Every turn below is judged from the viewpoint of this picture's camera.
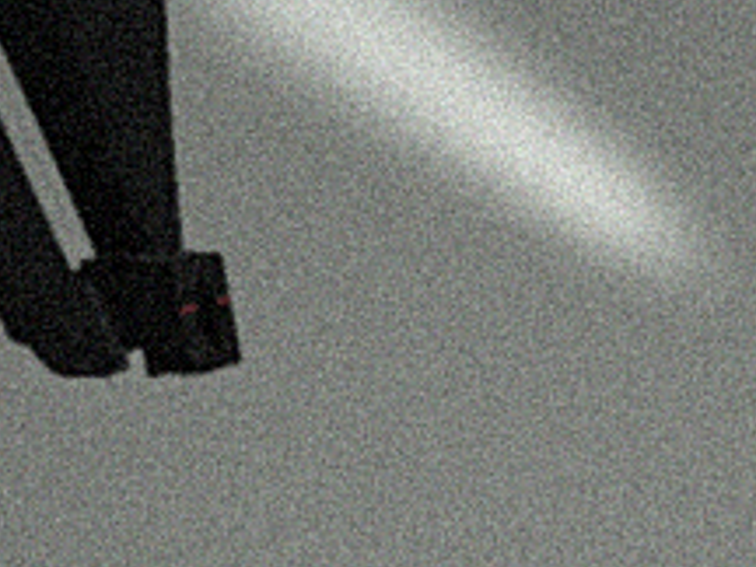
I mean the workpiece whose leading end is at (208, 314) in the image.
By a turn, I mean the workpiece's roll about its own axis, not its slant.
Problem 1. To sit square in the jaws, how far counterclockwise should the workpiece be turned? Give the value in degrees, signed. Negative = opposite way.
11
